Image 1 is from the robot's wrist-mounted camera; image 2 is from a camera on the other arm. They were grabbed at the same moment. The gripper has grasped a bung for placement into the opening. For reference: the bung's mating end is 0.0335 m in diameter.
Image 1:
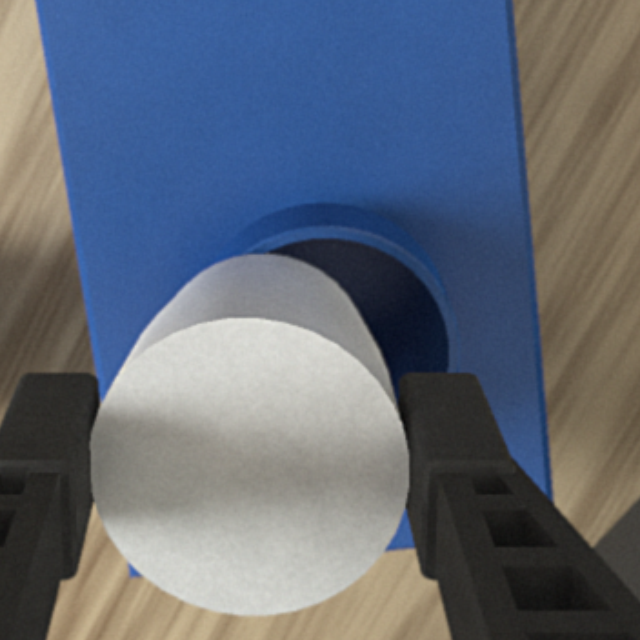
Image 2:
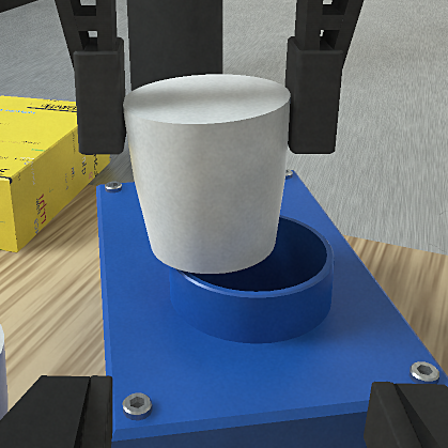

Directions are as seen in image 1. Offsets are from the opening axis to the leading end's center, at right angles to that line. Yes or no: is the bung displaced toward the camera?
Yes

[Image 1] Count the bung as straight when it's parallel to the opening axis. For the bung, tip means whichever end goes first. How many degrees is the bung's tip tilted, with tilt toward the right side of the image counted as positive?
2.2°

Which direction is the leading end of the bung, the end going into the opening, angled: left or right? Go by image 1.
right

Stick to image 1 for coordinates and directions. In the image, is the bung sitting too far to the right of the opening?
No

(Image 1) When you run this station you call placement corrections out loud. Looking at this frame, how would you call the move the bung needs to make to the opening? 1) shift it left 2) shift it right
2
